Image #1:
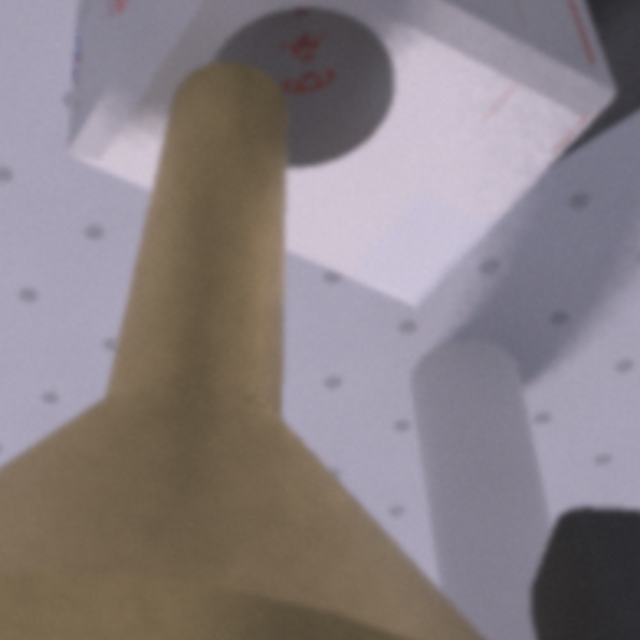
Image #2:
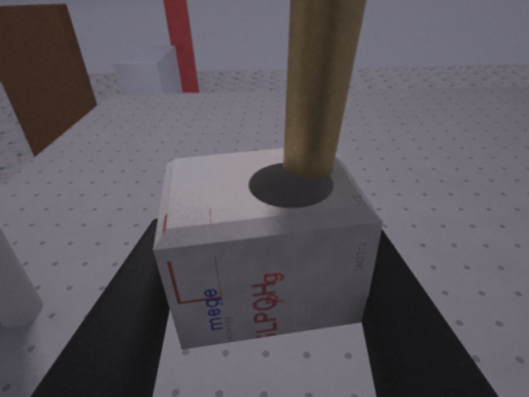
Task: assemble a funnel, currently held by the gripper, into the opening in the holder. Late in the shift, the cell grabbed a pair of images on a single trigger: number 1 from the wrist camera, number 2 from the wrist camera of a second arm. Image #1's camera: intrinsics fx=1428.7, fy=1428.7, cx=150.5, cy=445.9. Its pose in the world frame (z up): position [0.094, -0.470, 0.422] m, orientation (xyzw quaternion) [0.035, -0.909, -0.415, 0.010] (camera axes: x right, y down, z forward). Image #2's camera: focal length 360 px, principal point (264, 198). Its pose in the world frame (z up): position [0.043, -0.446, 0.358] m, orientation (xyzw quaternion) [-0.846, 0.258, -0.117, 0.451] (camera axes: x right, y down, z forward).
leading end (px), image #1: (229, 112)
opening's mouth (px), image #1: (299, 91)
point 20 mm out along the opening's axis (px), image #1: (316, 250)
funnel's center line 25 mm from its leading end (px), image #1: (204, 317)
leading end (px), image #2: (307, 166)
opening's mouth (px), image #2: (290, 183)
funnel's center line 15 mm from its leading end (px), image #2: (316, 90)
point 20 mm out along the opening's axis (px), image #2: (291, 75)
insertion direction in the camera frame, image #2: [0.03, 0.82, 0.57]
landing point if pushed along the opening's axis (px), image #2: (307, 169)
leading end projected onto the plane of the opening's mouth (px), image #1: (229, 107)
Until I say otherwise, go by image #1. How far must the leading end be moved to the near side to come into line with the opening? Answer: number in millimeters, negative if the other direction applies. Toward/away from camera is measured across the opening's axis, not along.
0.9
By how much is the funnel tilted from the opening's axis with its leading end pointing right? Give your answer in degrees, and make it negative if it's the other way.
5.8
